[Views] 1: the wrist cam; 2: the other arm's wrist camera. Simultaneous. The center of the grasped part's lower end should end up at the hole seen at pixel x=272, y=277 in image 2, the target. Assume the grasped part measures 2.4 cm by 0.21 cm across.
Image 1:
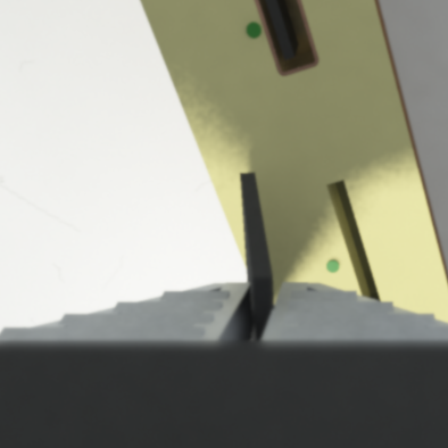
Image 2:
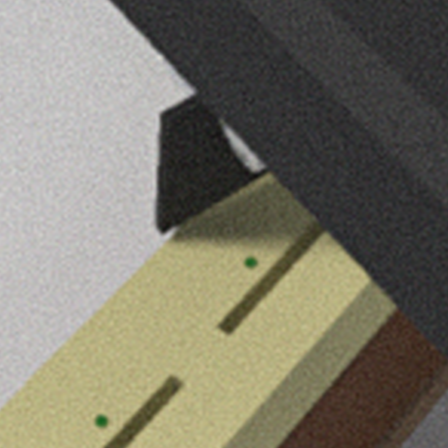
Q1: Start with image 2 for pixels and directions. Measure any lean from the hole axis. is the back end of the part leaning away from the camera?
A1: no
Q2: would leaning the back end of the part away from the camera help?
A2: yes
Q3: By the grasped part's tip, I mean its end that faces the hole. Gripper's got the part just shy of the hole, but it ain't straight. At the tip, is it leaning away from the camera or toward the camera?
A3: Away
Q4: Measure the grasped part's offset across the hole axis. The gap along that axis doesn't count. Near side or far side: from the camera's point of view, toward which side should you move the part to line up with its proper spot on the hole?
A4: Near side
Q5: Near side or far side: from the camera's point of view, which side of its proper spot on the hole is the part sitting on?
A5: Far side
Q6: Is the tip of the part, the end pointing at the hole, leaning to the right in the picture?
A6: No
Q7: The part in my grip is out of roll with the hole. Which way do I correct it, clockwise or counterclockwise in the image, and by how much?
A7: Counterclockwise, by 17°.
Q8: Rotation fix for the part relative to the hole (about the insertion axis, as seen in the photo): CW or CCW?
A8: CCW
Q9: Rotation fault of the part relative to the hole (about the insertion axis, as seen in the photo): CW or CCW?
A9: CW
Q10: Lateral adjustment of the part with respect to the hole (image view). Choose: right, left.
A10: Right
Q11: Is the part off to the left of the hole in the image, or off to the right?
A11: It's off to the left.
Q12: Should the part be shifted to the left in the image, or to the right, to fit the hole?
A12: It should be shifted to the right.
